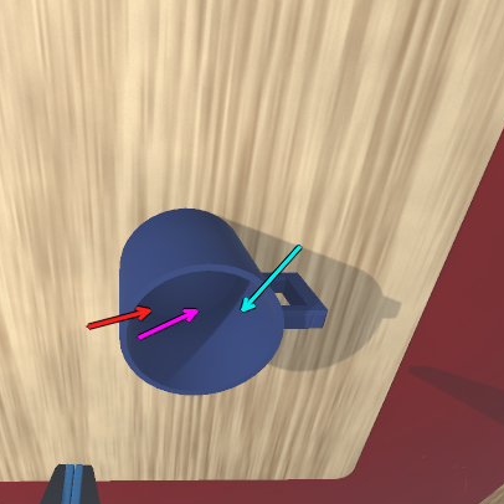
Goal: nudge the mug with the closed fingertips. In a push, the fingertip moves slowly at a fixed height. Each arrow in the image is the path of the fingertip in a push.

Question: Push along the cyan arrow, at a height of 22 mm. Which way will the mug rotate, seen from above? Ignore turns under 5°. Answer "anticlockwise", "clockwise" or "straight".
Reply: clockwise
